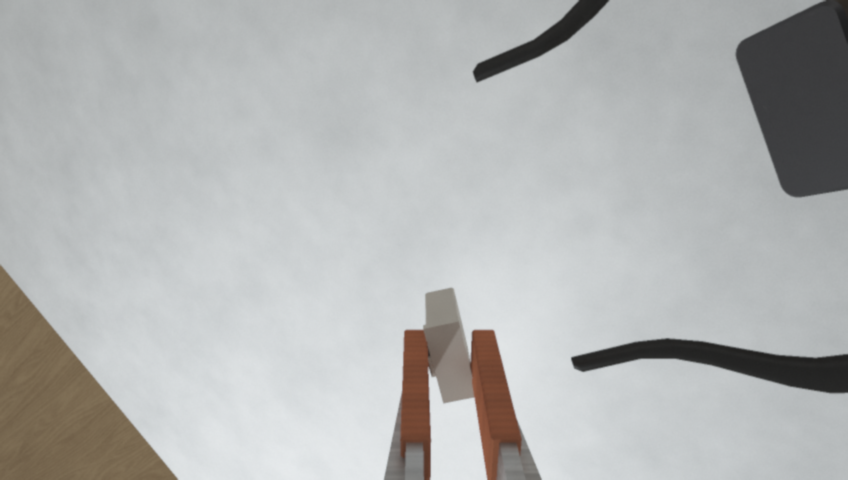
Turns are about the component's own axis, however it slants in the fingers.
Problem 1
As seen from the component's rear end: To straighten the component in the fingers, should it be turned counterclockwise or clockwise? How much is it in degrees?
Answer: 13.6° clockwise
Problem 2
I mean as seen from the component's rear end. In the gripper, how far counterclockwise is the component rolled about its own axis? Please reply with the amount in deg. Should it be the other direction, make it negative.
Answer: 13.6
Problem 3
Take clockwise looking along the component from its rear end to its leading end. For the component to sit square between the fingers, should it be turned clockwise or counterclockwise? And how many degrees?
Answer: 13.6° clockwise
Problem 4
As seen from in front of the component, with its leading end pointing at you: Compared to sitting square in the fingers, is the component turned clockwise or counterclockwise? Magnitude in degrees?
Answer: 13.6° clockwise
